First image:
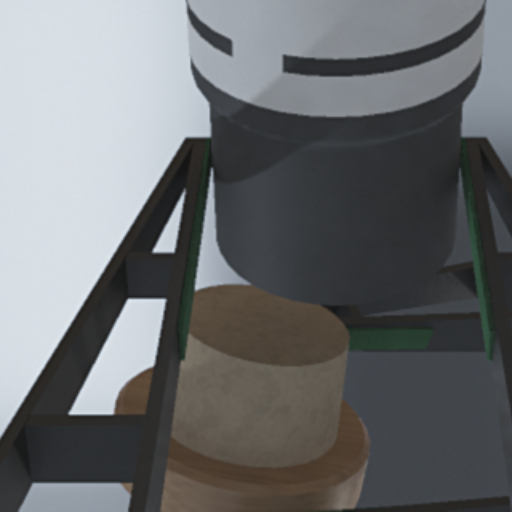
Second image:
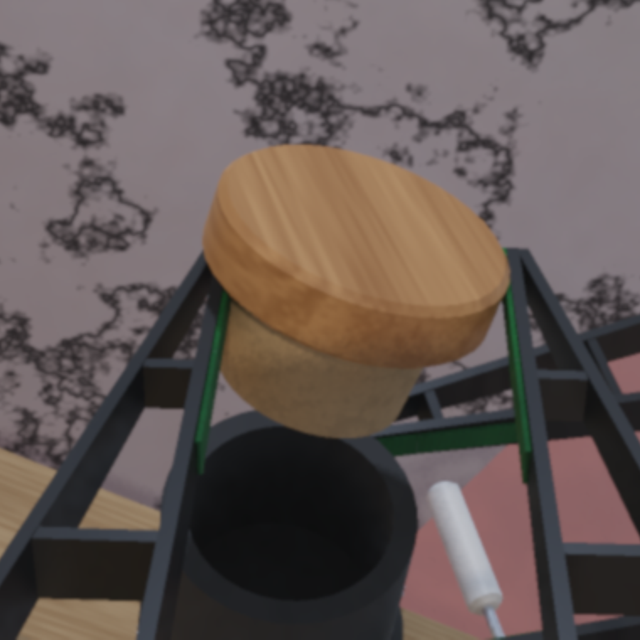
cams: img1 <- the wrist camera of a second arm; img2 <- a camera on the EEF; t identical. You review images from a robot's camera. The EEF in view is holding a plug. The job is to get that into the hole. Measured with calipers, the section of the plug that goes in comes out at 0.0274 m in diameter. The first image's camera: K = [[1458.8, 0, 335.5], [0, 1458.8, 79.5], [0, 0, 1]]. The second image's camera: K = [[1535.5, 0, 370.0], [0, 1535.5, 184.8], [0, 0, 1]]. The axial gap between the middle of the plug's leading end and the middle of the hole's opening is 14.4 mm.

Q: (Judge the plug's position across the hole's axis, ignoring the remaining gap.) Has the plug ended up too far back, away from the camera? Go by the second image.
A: Yes
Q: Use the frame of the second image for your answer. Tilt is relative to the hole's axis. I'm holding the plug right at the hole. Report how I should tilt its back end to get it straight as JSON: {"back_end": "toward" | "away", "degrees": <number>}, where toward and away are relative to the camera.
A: {"back_end": "toward", "degrees": 16.2}
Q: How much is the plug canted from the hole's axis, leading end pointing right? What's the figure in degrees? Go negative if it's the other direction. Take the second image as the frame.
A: -9.6
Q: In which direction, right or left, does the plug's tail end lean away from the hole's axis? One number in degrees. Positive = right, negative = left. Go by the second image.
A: 9.6
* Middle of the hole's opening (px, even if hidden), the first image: [335, 227]
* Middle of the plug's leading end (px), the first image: [263, 323]
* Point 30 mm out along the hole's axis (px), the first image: [335, 385]
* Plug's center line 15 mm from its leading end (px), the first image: [245, 414]
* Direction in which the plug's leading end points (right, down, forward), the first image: [0.20, -0.94, -0.27]
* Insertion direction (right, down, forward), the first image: [0.00, -0.86, -0.51]
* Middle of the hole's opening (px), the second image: [290, 509]
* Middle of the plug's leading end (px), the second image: [310, 374]
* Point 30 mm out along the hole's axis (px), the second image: [315, 362]
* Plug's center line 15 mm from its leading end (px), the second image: [345, 281]
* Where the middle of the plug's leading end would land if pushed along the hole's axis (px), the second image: [299, 442]
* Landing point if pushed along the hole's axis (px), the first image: [261, 243]
